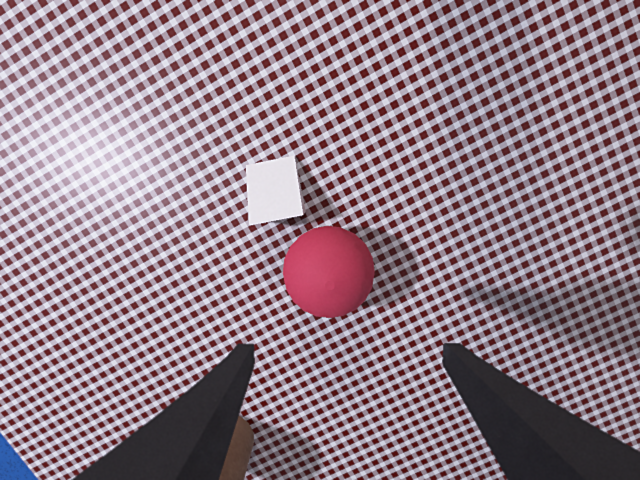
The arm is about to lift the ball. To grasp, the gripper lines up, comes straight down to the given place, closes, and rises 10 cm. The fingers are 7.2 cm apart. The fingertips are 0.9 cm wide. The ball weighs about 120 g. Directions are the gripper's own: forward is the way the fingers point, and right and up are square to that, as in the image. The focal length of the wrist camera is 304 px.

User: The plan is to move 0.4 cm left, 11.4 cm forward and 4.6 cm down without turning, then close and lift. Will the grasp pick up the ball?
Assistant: No
